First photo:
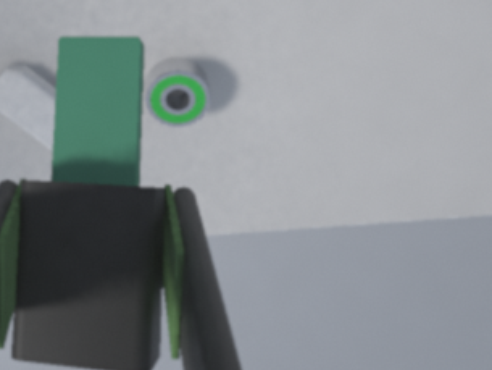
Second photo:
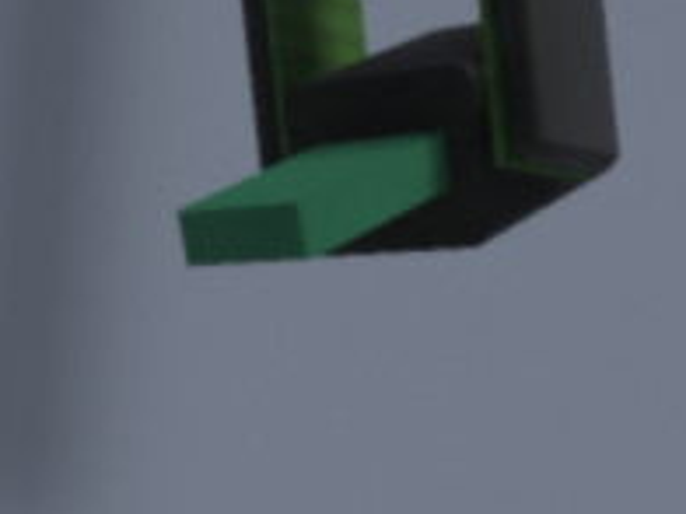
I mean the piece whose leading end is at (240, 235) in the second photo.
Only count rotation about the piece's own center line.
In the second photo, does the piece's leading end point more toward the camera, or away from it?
toward
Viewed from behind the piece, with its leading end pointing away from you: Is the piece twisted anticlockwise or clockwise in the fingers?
anticlockwise
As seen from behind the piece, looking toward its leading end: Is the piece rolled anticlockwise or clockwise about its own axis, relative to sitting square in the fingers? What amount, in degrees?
anticlockwise, 10°
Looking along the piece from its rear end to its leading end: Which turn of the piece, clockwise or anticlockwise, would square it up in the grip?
clockwise
